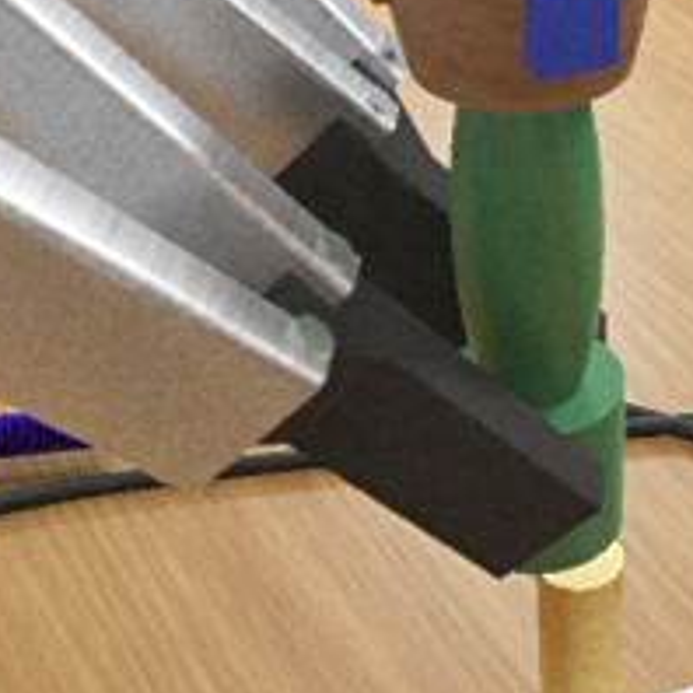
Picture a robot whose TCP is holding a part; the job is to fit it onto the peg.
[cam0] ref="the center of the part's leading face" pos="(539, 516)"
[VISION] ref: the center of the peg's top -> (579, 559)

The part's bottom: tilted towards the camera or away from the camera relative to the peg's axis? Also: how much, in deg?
Away, 3°

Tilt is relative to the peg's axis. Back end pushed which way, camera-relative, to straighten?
Away from the camera.

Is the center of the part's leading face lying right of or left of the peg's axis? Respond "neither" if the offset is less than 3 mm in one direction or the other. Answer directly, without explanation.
Left

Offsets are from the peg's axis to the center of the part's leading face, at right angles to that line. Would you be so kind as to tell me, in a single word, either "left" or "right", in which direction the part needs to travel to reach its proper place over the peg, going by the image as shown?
right
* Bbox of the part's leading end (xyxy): [455, 460, 623, 576]
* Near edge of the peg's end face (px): (580, 589)
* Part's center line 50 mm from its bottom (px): (527, 200)
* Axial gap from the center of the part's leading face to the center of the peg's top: 0.90 cm
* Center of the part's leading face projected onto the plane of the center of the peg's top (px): (541, 565)
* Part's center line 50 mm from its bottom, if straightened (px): (528, 188)
